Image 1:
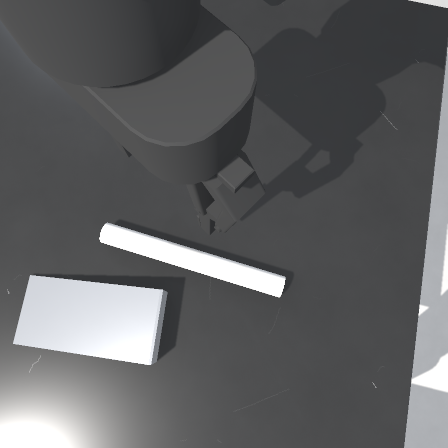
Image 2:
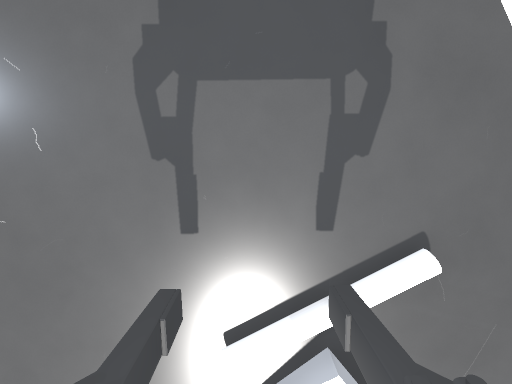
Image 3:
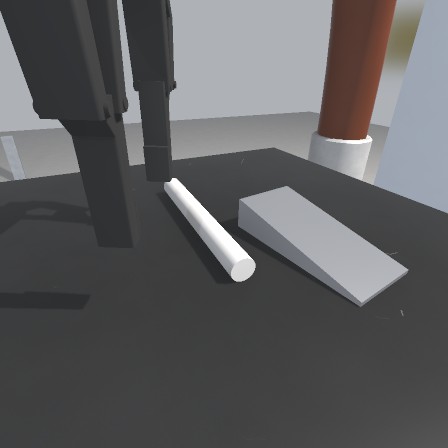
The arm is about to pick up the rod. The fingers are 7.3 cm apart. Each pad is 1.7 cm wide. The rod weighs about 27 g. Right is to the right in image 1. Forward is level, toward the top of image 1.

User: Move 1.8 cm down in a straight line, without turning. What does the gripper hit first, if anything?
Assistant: Nothing
